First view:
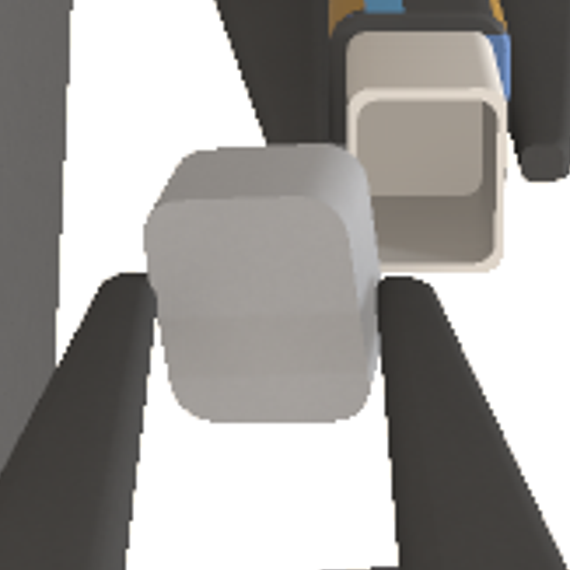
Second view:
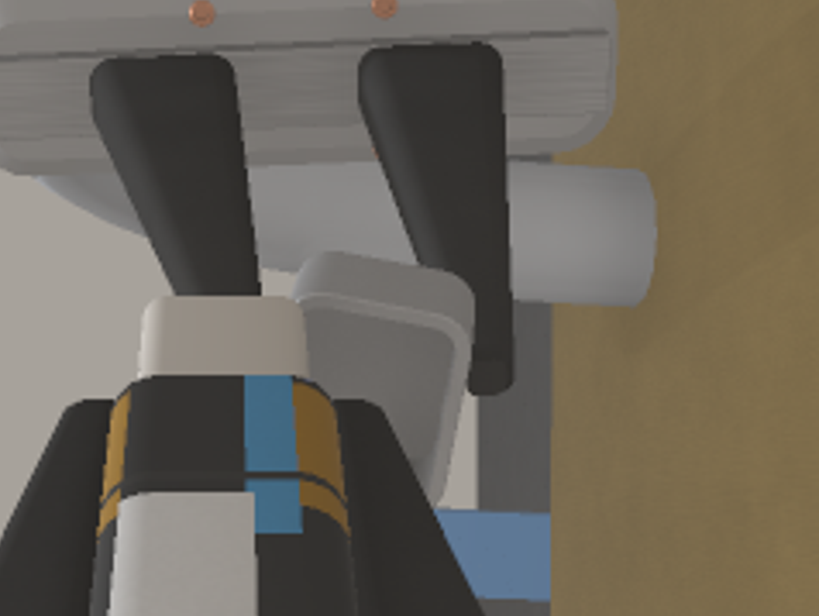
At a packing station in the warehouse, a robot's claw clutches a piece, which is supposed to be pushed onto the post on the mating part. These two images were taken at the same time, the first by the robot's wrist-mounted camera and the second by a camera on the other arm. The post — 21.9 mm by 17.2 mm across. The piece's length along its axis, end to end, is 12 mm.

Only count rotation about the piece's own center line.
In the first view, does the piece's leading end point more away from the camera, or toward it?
away
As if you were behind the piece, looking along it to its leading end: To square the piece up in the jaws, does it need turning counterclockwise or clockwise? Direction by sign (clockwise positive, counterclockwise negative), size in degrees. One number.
+9
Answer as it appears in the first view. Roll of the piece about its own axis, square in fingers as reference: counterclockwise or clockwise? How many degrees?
counterclockwise, 9°
